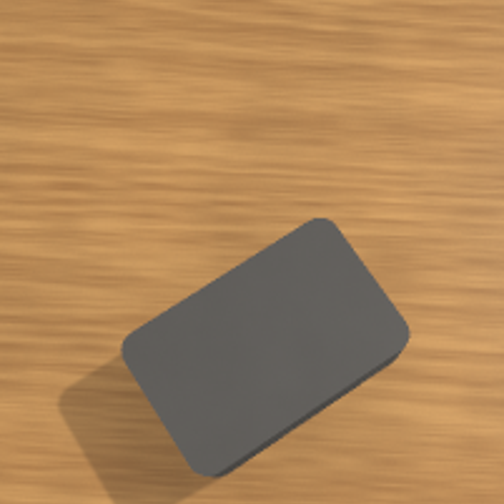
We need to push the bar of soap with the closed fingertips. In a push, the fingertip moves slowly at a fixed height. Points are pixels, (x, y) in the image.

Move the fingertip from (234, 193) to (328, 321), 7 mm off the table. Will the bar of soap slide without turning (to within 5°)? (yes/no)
no
